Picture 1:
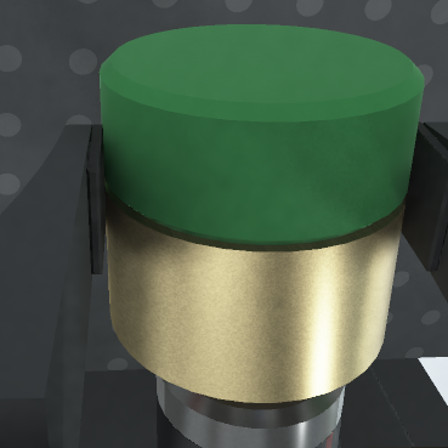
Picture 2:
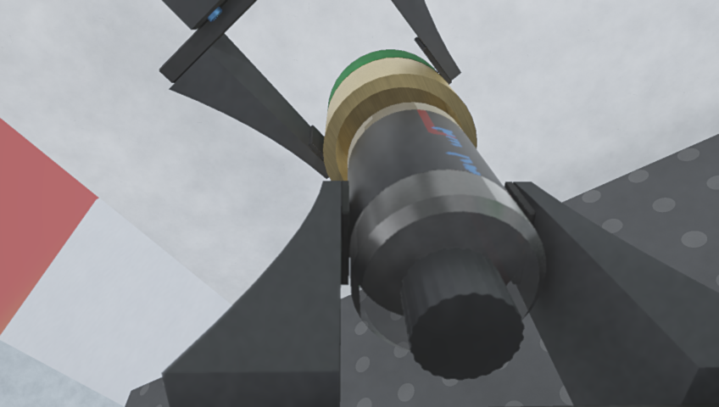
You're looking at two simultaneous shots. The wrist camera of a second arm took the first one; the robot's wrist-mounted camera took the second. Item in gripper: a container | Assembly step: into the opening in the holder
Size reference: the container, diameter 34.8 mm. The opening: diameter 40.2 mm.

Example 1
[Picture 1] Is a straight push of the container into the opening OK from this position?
Yes. It's lined up and straight, so guide it straight in.
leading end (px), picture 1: [249, 347]
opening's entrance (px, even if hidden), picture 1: [243, 304]
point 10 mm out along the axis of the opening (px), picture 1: [241, 348]
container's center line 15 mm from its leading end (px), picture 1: [246, 409]
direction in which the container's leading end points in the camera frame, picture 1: [-0.02, -0.92, -0.40]
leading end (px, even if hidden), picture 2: [407, 159]
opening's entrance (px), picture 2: [400, 152]
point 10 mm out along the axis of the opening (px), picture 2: [404, 164]
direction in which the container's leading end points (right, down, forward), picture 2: [-0.03, -0.45, 0.89]
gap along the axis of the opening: 9.4 mm
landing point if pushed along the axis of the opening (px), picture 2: [403, 148]
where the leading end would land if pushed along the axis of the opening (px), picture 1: [252, 305]
